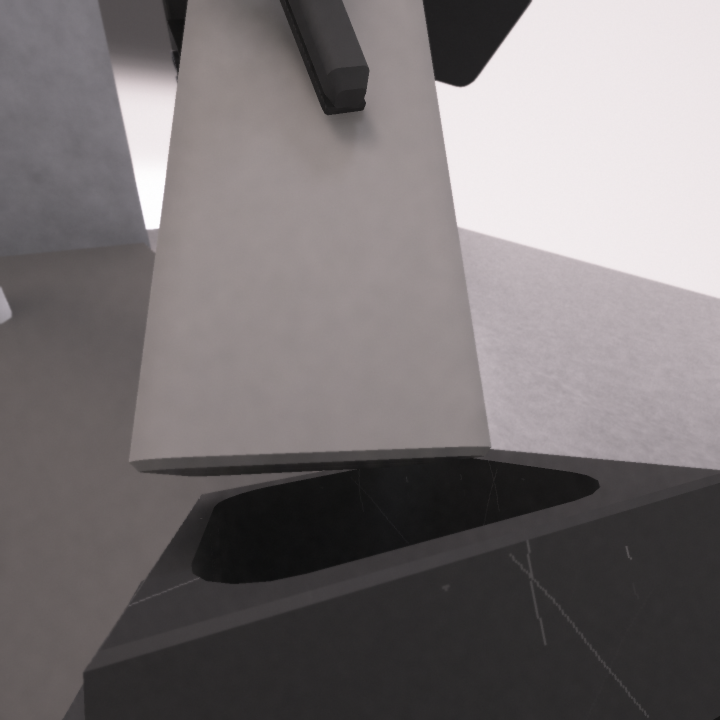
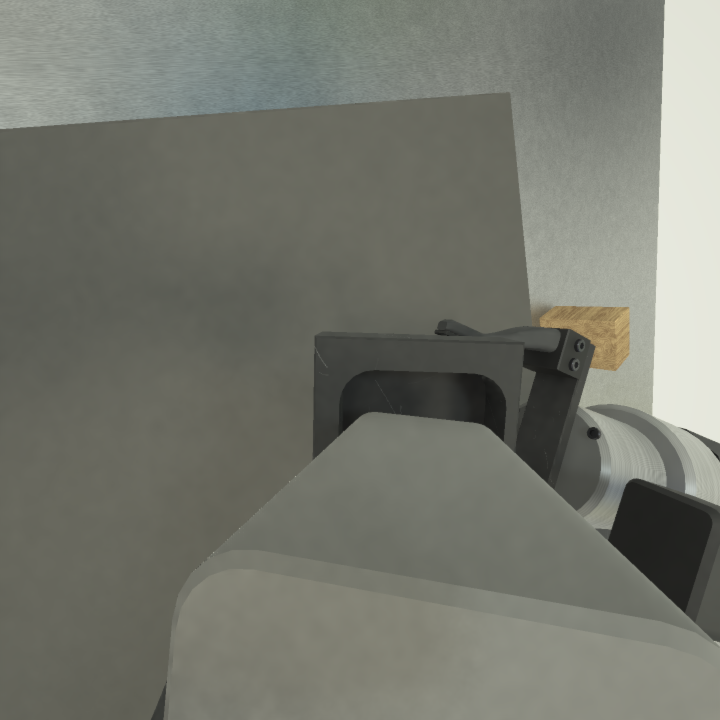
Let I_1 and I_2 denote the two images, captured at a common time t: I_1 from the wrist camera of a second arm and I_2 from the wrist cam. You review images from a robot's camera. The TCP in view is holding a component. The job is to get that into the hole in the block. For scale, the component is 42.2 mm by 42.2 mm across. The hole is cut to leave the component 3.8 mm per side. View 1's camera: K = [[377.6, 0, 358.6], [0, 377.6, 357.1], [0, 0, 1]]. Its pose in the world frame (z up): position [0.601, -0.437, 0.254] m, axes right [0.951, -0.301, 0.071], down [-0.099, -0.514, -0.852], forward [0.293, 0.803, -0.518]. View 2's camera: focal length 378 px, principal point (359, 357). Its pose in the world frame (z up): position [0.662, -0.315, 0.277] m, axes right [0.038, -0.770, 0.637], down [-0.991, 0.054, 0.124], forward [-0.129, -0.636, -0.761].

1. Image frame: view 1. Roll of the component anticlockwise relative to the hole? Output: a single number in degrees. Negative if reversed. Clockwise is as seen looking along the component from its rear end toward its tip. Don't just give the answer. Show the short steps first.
Across its tip, its midline runs from (172, 474) to (434, 462)
Matched to the hole, that would run from (170, 474) to (431, 462)
So it's rolled about 3° clockwise
Answer: -3
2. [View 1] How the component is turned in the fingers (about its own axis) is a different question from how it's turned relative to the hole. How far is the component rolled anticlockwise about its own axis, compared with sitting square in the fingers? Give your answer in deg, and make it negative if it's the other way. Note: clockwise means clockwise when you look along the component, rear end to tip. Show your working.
Across its tip, its midline runs from (172, 474) to (434, 462)
Square in the fingers, that would run from (170, 474) to (430, 462)
So it's rolled about 3° clockwise
Answer: -3
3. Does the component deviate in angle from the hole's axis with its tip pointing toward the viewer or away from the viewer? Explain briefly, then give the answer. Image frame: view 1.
If it were straight, the component would be seen about 83° from end-on
It's seen about 92° from end-on
Its rear end leans 92 - 83 = 9° away from the viewer, so its tip points toward the viewer
Answer: toward
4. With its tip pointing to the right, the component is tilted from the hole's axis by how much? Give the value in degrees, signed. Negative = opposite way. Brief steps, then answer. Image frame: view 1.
Tip at (313, 468)
50 mm back along its center line: (309, 201)
If it were straight, that would be at (276, 173)
The difference has a component of 27.6 px to the right
At about 5.47 px/mm, that's 27.6 / 5.47 = 5.0 mm
Its rear end leans asin(5.0 / 50) = 6° that way, so its tip points to the left
Answer: -6
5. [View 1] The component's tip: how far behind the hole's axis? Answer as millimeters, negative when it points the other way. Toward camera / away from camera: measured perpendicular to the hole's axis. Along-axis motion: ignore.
-1.4
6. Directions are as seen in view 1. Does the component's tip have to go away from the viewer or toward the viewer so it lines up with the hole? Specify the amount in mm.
away, 1.4 mm
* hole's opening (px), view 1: (374, 491)
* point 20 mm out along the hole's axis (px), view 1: (356, 367)
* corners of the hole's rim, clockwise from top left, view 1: (218, 496), (438, 453), (643, 482), (172, 610)
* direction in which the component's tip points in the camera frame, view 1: [0.05, 0.95, -0.30]
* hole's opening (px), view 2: (419, 452)
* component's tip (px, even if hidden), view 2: (418, 488)
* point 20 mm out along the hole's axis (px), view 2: (430, 482)
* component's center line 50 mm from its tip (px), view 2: (418, 590)
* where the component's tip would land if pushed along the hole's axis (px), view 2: (416, 480)
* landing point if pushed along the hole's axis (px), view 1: (317, 502)
